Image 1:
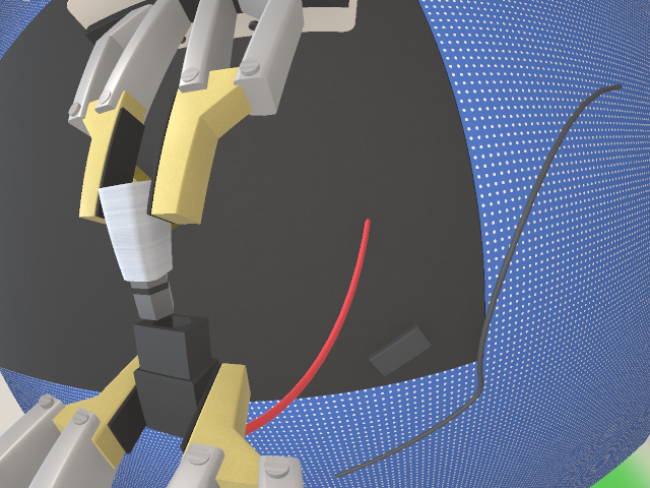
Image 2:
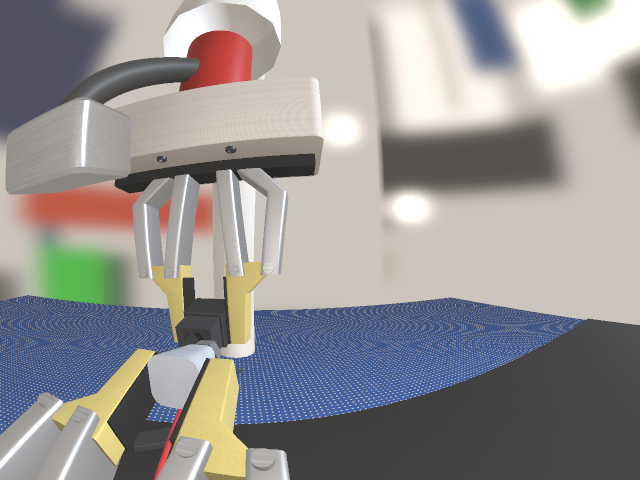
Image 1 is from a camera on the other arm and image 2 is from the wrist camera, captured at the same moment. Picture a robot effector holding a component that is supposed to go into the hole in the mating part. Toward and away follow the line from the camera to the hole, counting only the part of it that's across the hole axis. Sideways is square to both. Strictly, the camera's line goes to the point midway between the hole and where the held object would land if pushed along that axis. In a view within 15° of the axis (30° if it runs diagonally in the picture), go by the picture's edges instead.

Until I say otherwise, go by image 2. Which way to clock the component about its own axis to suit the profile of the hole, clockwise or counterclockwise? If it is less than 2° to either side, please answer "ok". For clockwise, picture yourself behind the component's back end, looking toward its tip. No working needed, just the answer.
ok
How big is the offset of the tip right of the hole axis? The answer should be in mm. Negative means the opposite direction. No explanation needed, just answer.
6.6
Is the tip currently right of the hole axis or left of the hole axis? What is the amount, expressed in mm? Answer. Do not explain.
Right, 6.6 mm
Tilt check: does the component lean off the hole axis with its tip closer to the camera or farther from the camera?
Farther
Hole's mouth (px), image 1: x=171, y=321
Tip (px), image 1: x=157, y=311
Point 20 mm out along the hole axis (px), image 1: x=168, y=244
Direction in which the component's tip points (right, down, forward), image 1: [0.03, 0.96, 0.26]
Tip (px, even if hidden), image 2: x=209, y=351
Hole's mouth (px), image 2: x=194, y=343
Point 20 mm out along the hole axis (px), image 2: x=176, y=370
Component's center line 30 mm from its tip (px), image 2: x=180, y=377
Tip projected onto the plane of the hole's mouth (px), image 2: x=210, y=350
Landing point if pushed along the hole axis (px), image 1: x=157, y=316
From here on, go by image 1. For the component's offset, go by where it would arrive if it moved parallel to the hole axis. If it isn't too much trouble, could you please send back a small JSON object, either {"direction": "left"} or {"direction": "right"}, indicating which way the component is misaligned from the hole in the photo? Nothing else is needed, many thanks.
{"direction": "left"}
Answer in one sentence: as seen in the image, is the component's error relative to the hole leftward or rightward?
Its error is leftward.
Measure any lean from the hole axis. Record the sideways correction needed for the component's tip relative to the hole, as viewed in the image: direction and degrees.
Left, 10°
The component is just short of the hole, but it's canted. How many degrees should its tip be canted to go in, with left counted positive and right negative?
+10°
